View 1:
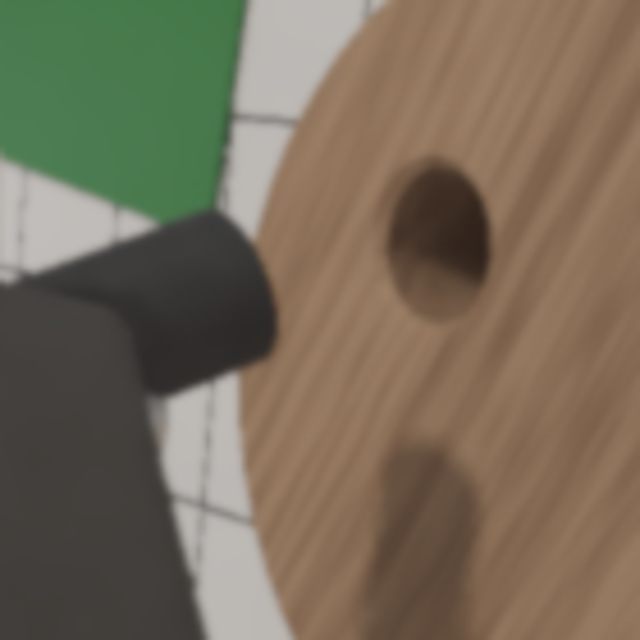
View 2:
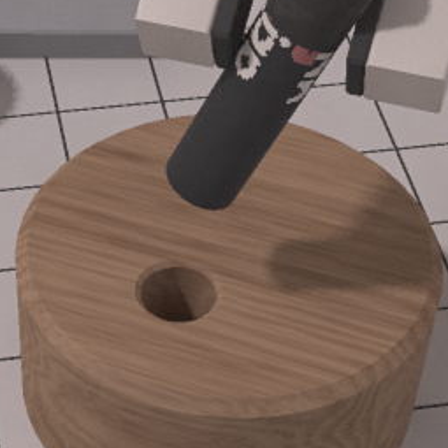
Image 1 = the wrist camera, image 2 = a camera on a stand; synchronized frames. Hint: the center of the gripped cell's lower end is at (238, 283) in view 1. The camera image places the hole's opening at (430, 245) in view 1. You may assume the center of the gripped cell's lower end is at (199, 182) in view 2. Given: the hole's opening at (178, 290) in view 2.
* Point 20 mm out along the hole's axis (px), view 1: (198, 238)
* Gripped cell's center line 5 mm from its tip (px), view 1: (171, 309)
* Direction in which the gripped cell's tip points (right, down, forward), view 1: [0.88, -0.35, 0.32]
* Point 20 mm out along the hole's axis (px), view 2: (184, 187)
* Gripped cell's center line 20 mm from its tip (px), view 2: (266, 79)
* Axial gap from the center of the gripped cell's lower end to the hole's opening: 18 mm
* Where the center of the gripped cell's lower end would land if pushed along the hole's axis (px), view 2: (193, 276)
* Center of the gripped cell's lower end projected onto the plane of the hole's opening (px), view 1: (450, 286)
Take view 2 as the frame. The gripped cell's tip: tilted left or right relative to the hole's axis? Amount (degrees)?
Left, 22°
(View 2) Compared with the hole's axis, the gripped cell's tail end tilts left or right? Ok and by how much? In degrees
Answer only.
Right, 22°
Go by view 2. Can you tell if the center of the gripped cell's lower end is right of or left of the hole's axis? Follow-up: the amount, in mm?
Right, 2 mm
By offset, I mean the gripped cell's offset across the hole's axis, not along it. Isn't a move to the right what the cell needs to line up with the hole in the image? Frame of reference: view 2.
No
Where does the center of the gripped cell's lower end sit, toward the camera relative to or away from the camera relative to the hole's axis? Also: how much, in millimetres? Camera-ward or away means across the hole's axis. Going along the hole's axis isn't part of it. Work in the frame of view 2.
Away, 3 mm
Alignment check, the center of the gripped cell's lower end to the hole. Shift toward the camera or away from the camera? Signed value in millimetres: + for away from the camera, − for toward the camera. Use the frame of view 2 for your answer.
-3
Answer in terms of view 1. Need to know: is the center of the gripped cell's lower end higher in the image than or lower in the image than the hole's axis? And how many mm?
Lower, 3 mm
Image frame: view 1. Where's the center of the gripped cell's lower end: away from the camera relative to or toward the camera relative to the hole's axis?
Toward
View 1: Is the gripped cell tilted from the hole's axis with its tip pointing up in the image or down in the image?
Up
